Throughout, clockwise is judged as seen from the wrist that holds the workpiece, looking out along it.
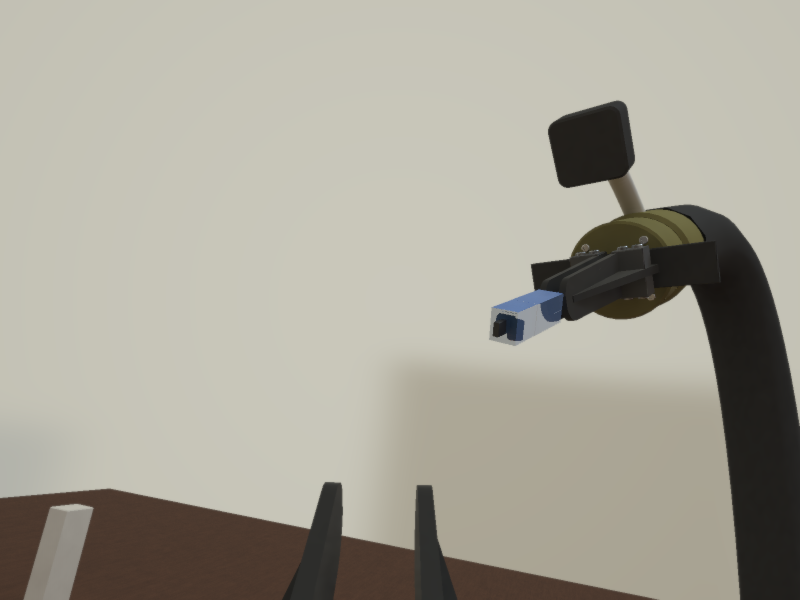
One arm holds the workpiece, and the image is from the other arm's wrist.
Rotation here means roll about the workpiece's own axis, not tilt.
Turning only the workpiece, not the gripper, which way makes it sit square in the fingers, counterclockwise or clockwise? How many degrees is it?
14° clockwise

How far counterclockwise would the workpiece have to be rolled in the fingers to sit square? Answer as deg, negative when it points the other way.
-14
